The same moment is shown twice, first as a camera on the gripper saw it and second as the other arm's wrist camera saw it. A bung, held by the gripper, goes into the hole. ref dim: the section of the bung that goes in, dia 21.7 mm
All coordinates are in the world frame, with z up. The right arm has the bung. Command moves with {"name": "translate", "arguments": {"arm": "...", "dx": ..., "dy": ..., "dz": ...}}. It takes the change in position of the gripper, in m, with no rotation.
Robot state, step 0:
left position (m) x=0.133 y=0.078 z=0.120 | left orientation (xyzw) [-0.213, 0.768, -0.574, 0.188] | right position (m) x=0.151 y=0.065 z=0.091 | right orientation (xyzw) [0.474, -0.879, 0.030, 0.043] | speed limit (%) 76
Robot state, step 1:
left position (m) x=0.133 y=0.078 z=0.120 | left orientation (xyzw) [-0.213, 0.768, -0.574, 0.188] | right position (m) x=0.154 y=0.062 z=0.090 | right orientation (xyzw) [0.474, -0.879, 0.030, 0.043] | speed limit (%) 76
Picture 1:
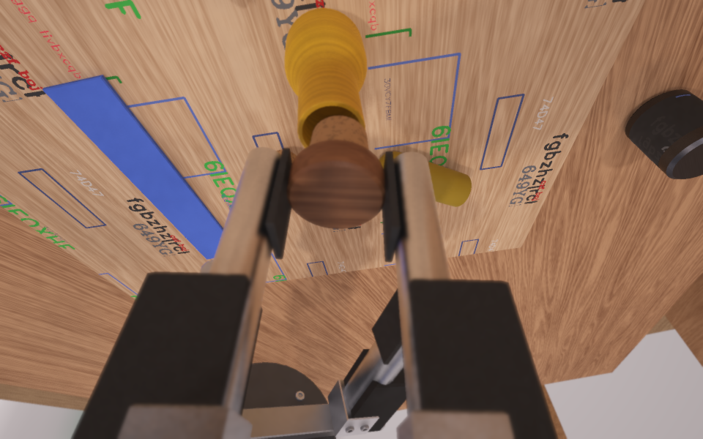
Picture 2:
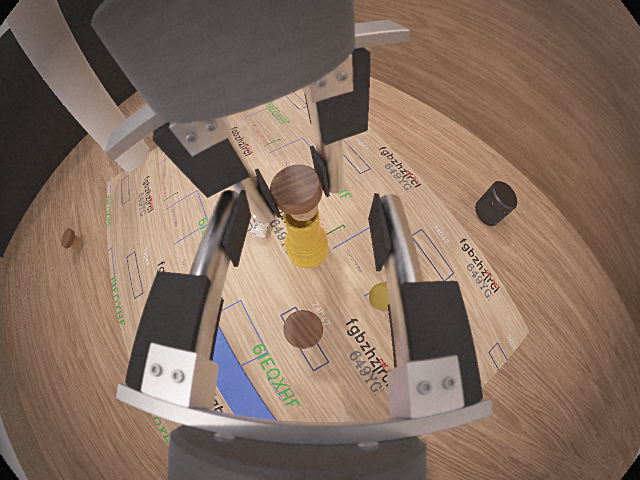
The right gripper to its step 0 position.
{"name": "translate", "arguments": {"arm": "right", "dx": -0.003, "dy": 0.003, "dz": 0.001}}
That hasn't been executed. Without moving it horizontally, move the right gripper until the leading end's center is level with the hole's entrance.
{"name": "translate", "arguments": {"arm": "right", "dx": 0.000, "dy": 0.000, "dz": -0.005}}
